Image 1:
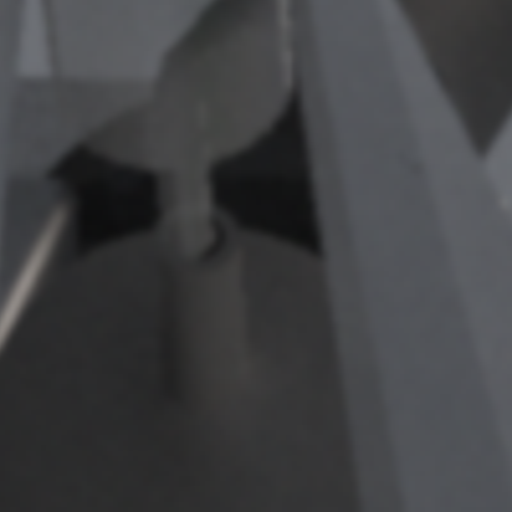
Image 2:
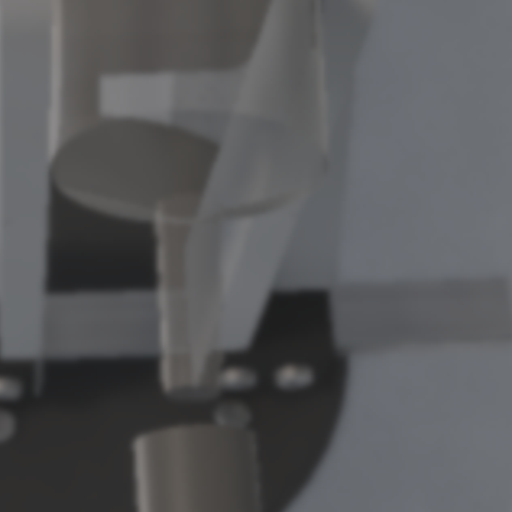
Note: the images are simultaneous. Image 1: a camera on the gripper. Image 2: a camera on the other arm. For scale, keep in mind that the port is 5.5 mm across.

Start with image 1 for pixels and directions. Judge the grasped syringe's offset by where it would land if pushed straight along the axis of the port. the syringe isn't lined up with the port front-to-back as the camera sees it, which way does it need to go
back, away from the camera
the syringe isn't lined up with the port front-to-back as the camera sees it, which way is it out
forward, toward the camera
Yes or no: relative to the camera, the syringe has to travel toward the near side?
No
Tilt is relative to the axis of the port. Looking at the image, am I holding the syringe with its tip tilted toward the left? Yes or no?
No
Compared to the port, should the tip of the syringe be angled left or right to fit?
Left.
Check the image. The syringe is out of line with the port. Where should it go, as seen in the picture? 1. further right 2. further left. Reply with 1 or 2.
1
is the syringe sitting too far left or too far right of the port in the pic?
too far left
